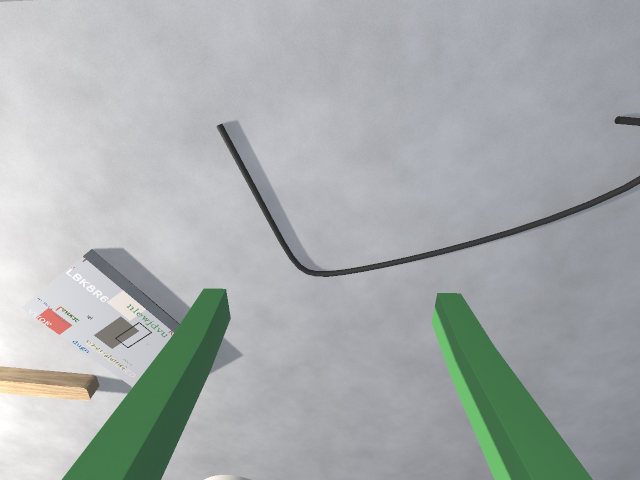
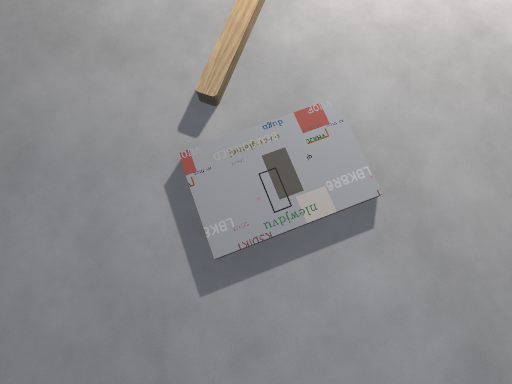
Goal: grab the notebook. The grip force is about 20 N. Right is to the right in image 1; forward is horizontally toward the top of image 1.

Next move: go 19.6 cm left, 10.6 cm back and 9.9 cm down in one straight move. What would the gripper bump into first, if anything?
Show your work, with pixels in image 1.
Path of the gripper's tip: (330, 306) to (86, 325)
Height above the table: 12.6 cm to 2.6 cm
Nothing is in the way.
Answer: Nothing
